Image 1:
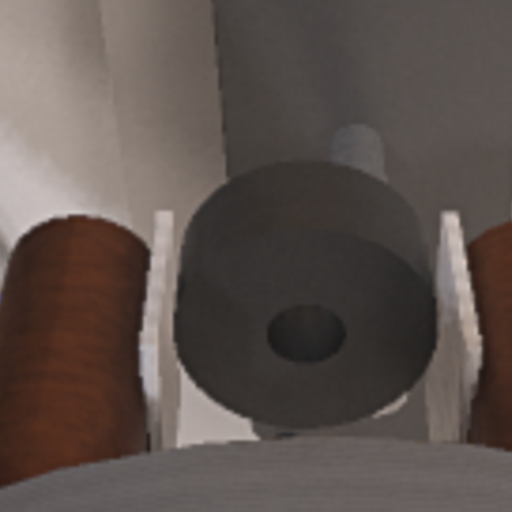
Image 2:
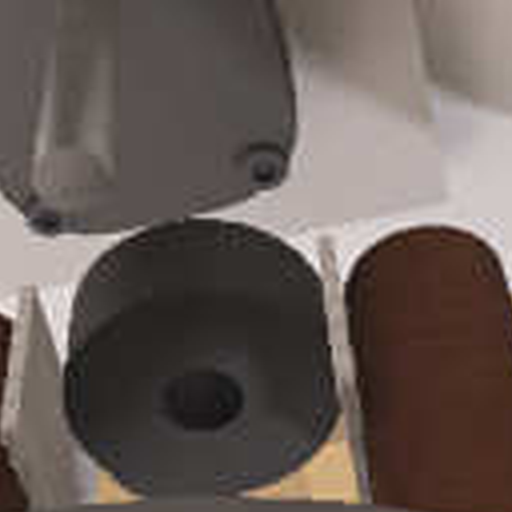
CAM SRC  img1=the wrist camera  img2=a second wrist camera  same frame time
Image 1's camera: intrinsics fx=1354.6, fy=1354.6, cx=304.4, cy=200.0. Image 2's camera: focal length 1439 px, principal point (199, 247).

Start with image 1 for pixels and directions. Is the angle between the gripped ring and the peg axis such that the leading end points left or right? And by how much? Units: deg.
0°
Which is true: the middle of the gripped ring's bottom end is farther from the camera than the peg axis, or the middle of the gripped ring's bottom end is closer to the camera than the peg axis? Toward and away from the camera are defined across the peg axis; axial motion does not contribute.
closer
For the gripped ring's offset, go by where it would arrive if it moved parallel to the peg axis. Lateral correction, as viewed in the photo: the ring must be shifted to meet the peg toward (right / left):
Right
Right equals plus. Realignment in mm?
6.2 mm
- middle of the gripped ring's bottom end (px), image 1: (304, 261)
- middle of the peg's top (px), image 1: (375, 392)
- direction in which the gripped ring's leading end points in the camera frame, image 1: [-0.01, -0.59, 0.81]
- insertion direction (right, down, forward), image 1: [-0.01, -0.59, 0.81]
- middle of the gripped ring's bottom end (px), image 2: (201, 323)
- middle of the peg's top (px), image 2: (71, 180)
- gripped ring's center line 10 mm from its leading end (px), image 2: (202, 399)
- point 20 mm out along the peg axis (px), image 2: (54, 334)
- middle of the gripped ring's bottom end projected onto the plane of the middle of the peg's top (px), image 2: (201, 322)
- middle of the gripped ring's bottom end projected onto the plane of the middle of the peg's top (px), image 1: (304, 260)
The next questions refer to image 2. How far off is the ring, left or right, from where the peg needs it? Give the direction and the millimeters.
11.4 mm right
